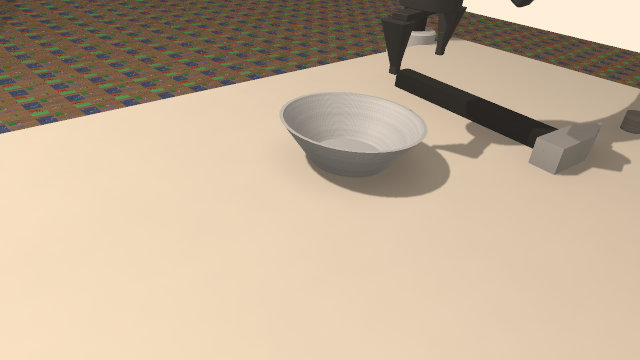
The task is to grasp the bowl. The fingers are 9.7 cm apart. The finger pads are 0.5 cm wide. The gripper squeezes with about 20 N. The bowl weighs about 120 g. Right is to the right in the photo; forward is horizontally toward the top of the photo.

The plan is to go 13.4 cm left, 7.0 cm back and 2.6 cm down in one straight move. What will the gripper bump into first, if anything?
Nothing
